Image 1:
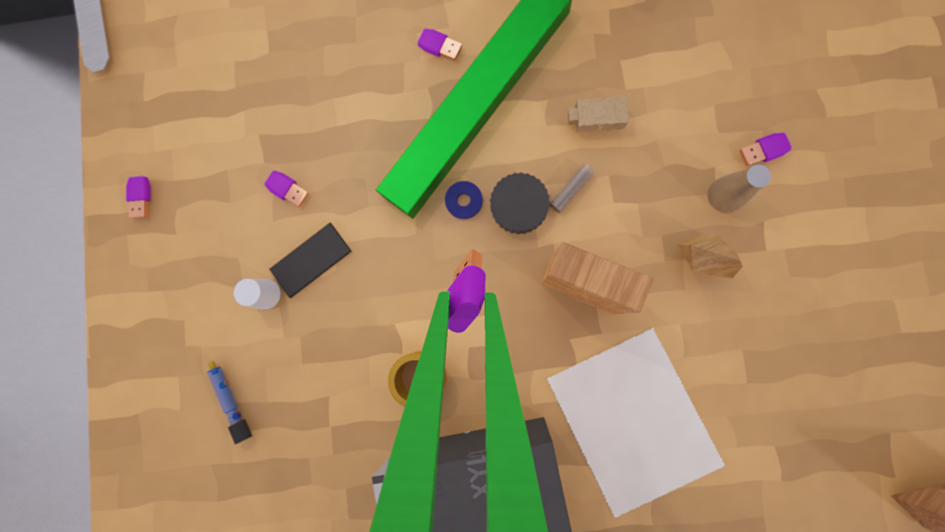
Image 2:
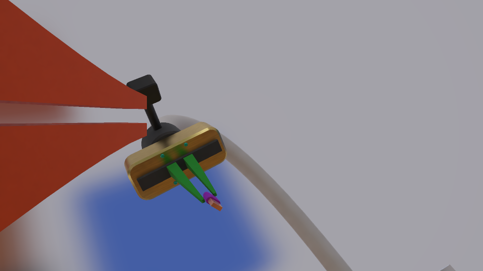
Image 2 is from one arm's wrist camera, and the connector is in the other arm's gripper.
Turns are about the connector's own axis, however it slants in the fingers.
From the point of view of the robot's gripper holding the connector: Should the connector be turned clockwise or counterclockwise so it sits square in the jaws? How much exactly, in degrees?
counterclockwise, 31 degrees

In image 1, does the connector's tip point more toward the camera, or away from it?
away

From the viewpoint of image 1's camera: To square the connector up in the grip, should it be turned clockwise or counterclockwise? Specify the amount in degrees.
counterclockwise, 31 degrees

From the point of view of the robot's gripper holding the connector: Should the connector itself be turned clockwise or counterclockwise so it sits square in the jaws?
counterclockwise
